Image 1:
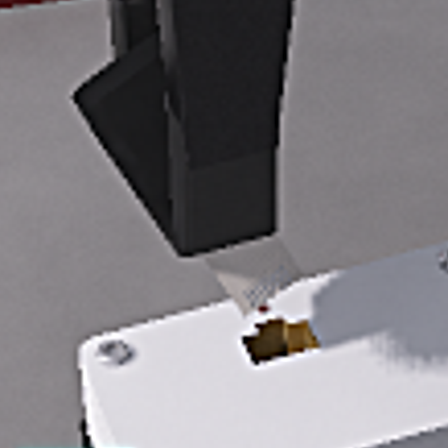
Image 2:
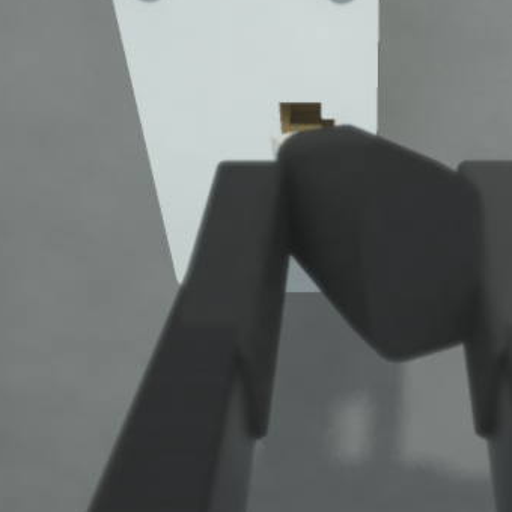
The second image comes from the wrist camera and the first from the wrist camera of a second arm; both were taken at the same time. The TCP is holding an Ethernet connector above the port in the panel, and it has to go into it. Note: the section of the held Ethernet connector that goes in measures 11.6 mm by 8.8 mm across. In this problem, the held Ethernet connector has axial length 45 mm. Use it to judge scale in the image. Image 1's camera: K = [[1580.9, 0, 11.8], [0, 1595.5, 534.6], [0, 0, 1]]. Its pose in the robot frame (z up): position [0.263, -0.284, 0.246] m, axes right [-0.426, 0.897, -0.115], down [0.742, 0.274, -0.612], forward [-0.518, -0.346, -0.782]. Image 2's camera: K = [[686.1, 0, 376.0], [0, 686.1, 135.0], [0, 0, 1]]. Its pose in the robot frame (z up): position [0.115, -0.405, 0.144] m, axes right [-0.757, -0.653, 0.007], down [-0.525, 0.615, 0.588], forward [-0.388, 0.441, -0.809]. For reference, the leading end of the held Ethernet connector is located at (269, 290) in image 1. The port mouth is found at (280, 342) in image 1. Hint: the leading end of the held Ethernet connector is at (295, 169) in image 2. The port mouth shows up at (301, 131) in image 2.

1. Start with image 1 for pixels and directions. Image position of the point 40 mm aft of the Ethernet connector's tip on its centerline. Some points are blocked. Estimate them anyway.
(138, 93)
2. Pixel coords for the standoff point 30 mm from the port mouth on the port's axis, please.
(283, 205)
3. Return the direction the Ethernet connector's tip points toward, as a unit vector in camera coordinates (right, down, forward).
[0.58, 0.68, 0.45]
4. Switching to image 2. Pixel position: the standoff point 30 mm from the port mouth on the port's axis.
(283, 262)
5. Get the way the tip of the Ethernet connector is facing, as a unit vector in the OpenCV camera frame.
[-0.39, -0.17, 0.91]
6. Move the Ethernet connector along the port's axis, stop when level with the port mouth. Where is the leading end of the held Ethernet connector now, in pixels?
(302, 122)
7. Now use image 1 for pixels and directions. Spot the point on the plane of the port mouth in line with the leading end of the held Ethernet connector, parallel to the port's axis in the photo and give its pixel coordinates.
(268, 344)
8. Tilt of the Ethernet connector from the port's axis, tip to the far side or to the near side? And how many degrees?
Near side, 14°
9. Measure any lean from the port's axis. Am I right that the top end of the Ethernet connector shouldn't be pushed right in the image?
No
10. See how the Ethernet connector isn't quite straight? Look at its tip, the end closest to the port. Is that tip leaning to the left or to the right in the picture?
Right
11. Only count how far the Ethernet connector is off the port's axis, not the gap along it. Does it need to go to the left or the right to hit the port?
right
